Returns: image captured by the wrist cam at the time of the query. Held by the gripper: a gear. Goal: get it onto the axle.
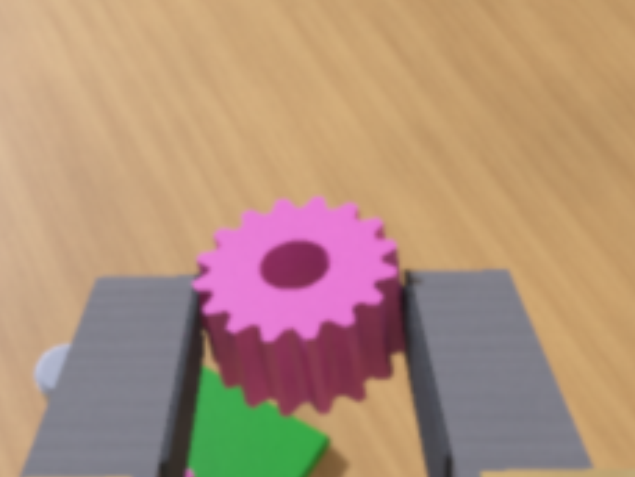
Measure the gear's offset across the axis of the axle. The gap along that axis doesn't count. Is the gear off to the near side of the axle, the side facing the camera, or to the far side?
near

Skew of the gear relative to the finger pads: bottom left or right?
Right

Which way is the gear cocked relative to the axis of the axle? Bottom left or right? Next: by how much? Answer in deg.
0°

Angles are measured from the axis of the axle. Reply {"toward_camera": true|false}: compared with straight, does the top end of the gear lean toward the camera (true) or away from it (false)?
{"toward_camera": false}

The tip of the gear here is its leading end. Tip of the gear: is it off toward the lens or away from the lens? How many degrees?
Toward the lens, 14°

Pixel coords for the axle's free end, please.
(63, 368)

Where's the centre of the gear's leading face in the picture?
(309, 339)

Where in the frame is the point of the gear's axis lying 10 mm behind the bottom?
(298, 281)

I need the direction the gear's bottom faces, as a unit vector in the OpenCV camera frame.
[0.14, 0.79, 0.60]

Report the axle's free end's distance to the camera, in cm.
17.5 cm

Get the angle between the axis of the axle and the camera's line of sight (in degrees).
31

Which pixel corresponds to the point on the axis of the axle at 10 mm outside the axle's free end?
(46, 329)

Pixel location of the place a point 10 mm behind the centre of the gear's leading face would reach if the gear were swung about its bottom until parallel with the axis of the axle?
(304, 297)

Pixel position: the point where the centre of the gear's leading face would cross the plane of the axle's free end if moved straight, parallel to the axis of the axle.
(313, 371)
